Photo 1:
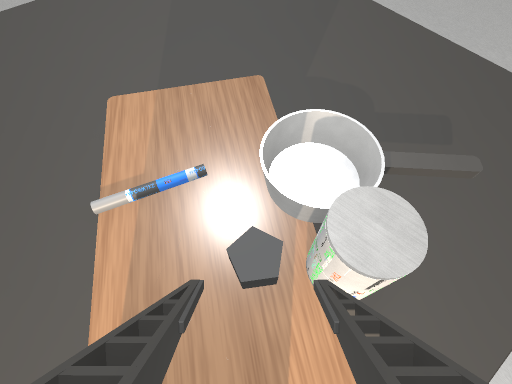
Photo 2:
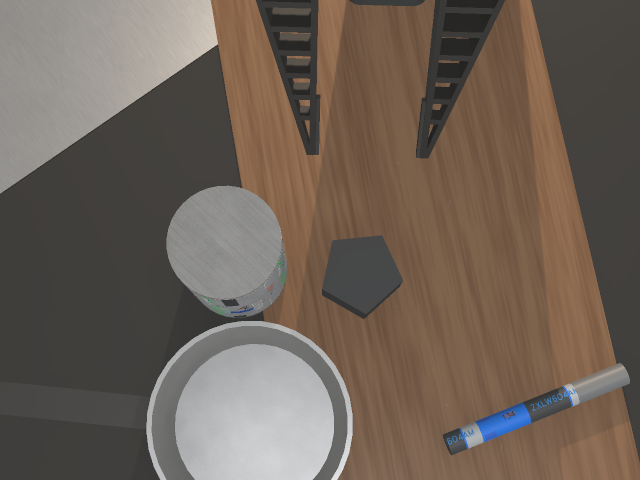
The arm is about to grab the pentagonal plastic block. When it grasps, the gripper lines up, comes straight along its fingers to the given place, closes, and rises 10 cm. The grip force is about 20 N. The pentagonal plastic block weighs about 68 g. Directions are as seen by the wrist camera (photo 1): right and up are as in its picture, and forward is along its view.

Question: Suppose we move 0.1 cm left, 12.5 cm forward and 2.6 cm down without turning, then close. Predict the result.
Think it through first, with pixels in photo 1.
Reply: Open fingertips: (226, 268) and (286, 268)
Their height above the table: 2.9 cm
Way in: clear.
The fingers overlap it by 0.7 cm from their tips.
Width at the pads: 4.4 cm
Once gripped, the pads press on it about 20° from head-on.
Weight: about 68 g
Center of mass: (256, 259)
The pads can hold that.
Answer: It's held firmly, and lifts cleanly.

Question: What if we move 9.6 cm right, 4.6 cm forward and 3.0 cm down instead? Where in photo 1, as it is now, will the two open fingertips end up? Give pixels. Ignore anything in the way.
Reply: (351, 304) and (435, 304)

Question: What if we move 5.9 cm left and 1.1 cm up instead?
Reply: (95, 264) and (204, 264)
